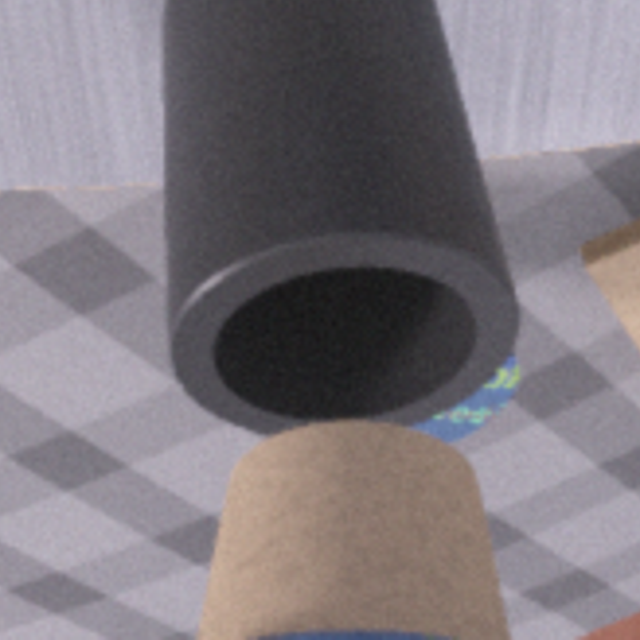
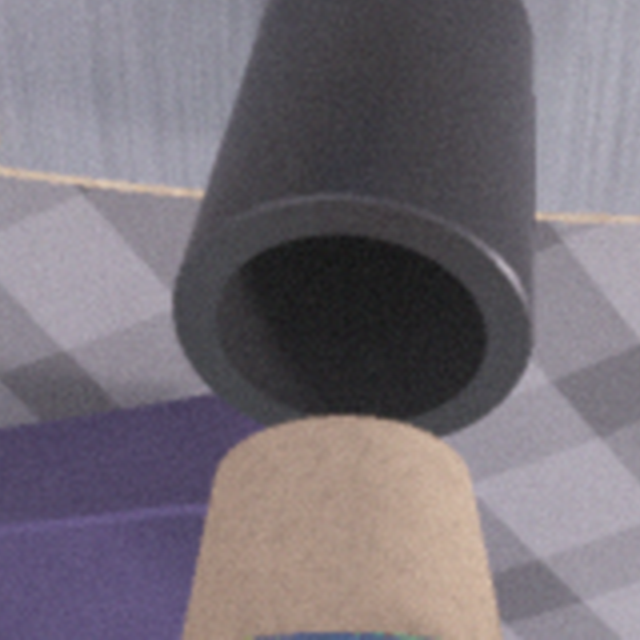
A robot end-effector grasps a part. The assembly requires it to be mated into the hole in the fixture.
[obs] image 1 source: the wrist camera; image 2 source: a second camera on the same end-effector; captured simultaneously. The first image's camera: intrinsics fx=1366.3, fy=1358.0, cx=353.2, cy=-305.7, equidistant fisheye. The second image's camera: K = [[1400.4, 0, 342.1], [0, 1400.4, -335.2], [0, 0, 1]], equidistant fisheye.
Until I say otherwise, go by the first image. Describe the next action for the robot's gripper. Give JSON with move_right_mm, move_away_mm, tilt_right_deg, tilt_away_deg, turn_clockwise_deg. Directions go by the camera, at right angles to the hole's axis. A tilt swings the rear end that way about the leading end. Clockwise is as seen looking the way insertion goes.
{"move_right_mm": 1.2, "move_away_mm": 1.9, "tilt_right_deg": 6, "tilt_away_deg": 5, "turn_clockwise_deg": 0}

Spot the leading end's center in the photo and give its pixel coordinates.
[353, 493]

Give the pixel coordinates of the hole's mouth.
[346, 349]

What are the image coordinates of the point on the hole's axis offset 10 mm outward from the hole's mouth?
[358, 433]

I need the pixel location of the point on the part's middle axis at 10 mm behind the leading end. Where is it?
[353, 587]

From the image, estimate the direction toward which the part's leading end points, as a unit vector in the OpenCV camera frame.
[0.00, -0.36, 0.93]

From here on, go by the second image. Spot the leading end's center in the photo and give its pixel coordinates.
[342, 490]

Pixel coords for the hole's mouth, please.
[350, 335]

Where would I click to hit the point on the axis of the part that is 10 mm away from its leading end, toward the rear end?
[342, 587]

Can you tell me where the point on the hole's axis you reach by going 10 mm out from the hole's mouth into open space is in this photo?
[337, 411]

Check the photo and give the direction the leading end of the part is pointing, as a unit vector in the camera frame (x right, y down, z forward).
[0.00, -0.36, 0.93]

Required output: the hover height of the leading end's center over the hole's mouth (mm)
17.7

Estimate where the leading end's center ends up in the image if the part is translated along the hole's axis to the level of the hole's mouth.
[364, 350]

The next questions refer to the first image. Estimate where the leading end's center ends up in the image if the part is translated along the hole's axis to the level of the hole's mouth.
[331, 339]
